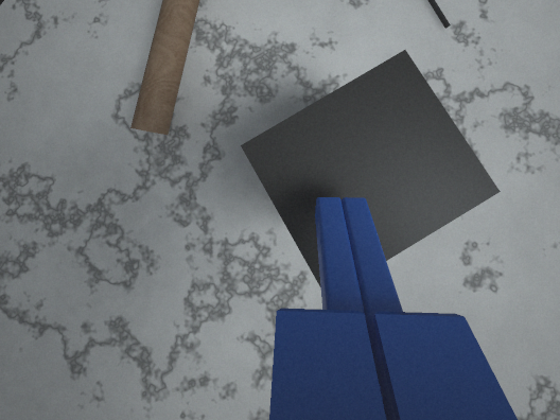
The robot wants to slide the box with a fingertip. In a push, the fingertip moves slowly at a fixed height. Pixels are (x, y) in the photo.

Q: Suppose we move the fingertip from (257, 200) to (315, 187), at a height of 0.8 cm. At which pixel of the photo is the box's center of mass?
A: (344, 164)

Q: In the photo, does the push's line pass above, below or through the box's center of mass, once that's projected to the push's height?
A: Below it

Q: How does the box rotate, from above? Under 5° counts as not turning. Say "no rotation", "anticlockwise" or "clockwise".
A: anticlockwise
